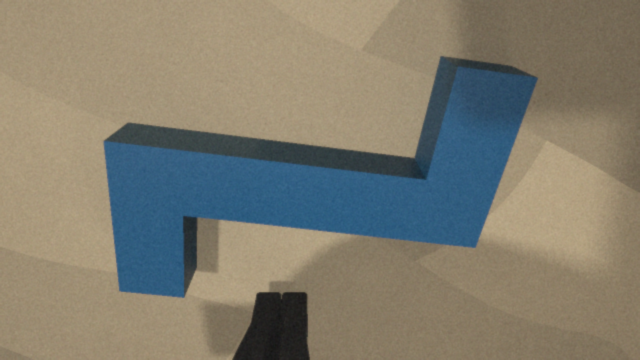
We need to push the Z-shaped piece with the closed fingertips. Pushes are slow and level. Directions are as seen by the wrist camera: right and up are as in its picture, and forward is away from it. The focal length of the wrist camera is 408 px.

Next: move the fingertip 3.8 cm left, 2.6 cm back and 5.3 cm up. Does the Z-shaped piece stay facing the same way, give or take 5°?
No
